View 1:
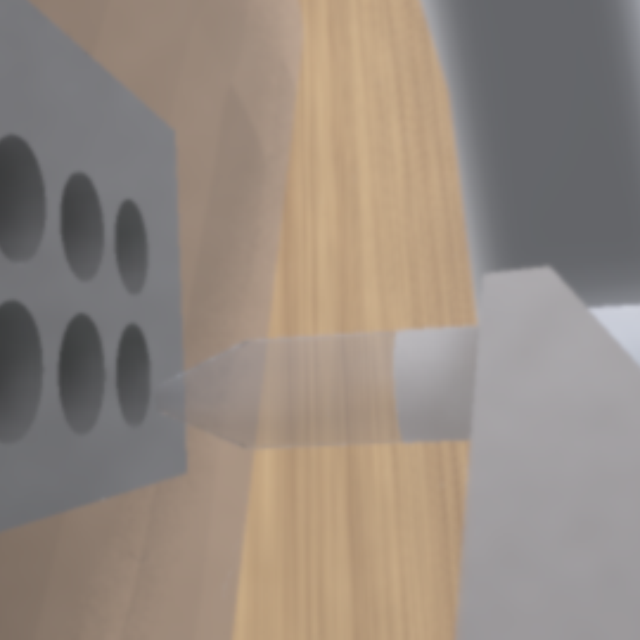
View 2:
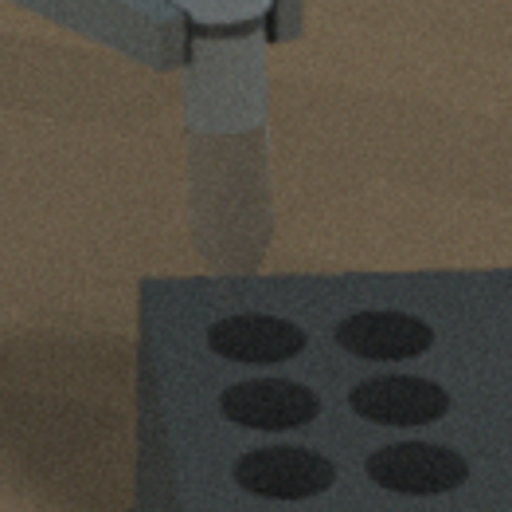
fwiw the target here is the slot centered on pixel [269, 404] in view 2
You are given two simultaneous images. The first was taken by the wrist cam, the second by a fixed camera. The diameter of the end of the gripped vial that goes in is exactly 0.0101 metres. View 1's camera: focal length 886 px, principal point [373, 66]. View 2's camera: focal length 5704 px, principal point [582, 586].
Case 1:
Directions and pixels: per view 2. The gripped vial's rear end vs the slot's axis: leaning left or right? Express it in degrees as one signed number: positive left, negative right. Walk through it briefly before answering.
Tip at [235, 299]
30 mm back along its center line: [224, 72]
If it were straight, that would be at [241, 78]
The difference has a component of 17.8 px left
At about 8.38 px/mm, that's 17.8 / 8.38 = 2.1 mm
Its rear end leans asin(2.1 / 30) = 4° that way, so its tip points right
Final answer: 4
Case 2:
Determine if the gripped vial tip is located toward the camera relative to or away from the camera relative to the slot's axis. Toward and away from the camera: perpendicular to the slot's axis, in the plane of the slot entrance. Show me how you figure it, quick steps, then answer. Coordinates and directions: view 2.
View 2: tip at [235, 299], slot at [269, 404]
View 1: tip at [160, 398], slot at [83, 372]
Let g be the gap along the axis, d the offset away from view 2's camera, and s the offset to the right in view 2
s ≈ -4.5 mm
In view 2 it looks 12.6 mm out along the axis: 0.86 g + 0.5 d = 12.6
In view 1 it looks 7.2 mm out along the axis: 0.92 g - 0.37 d + 0.07 s = 7.2
Solving: g = 10.8 mm, d = 6.6 mm
Final answer: Away
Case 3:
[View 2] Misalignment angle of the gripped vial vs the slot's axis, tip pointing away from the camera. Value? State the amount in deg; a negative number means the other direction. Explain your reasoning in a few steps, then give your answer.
Tip at [235, 299]
30 mm back along its center line: [224, 72]
If it were straight, that would be at [241, 78]
The difference has a component of 6.5 px away from the camera
At about 3.84 px/mm, that's 6.5 / 3.84 = 1.7 mm
Its rear end leans asin(1.7 / 30) = 3° that way, so its tip points toward the camera
Final answer: -3
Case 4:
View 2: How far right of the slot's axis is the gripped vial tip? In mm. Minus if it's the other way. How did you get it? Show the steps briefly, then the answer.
Tip at [235, 299], slot at [269, 404]
Gap along the axis ≈ 10.8 mm
Pushed straight in, it lands at [233, 376]
Its miss has a component of 36.8 px left
Scale that way ≈ 8.16 px/mm
Offset = 36.8 / 8.16 = 4.5 mm
Final answer: -4.5
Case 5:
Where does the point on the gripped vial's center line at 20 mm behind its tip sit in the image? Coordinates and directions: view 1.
[358, 387]
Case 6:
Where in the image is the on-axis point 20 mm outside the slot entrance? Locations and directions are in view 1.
[263, 350]
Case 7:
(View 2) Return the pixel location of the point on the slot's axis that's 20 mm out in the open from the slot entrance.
[274, 259]
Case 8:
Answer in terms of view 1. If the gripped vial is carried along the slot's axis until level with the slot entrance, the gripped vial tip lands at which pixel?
[54, 410]
